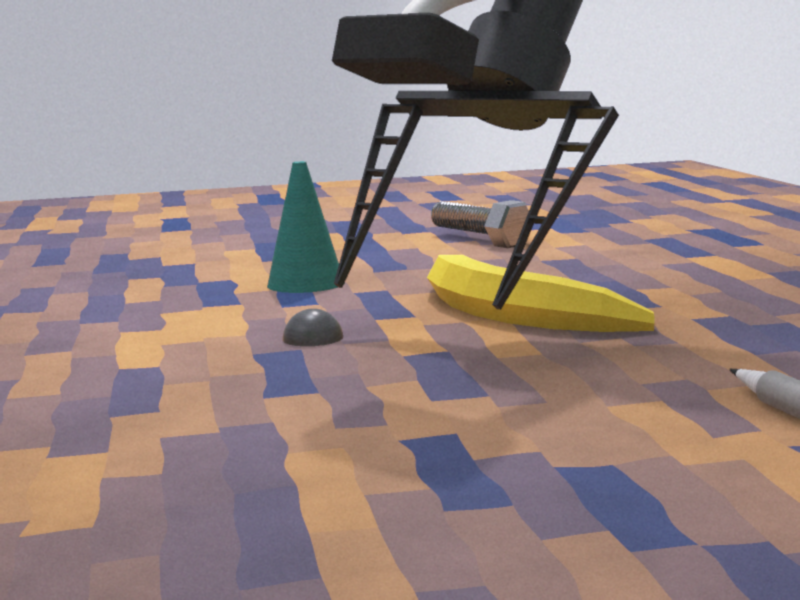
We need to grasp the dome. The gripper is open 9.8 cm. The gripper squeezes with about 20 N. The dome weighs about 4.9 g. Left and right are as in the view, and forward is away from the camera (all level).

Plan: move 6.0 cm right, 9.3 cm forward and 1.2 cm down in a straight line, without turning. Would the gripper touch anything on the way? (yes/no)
yes
